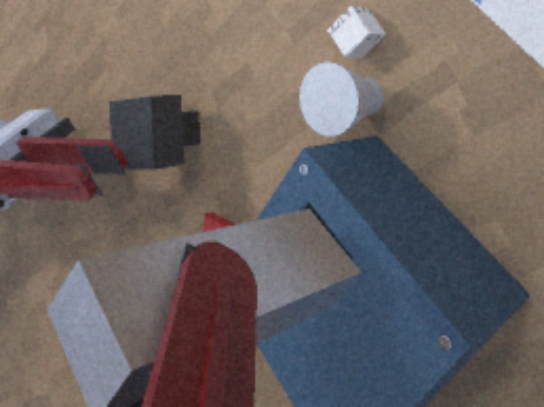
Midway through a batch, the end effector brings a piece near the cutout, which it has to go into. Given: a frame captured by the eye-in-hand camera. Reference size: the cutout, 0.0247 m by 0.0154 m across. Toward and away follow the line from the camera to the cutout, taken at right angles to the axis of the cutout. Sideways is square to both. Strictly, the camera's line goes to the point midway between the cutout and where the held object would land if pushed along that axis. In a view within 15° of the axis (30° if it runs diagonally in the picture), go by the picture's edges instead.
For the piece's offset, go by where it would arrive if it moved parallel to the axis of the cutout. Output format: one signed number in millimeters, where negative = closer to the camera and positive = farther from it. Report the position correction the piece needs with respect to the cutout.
23.2

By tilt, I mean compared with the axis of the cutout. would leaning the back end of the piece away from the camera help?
yes

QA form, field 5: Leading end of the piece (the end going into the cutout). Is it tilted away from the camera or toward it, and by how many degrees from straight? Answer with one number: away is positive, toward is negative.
6°

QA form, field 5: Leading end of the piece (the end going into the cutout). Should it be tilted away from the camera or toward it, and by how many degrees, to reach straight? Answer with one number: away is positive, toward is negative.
-6°

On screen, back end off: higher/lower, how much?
Higher, 2°

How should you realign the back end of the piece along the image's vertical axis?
Tilt it down
